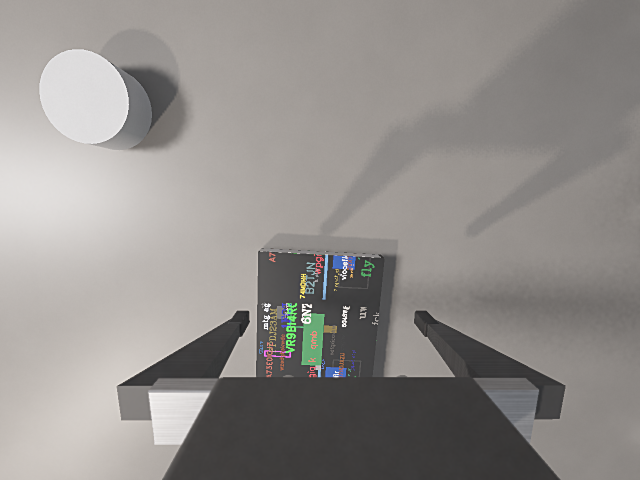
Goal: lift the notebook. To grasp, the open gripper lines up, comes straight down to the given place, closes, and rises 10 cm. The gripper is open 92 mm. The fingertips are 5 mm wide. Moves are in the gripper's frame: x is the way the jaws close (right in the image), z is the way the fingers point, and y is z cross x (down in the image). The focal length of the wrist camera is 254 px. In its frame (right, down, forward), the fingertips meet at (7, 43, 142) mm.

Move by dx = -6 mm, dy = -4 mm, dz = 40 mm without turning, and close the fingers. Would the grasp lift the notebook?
Yes.

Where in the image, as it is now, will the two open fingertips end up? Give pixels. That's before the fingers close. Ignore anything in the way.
(255, 285) and (384, 286)
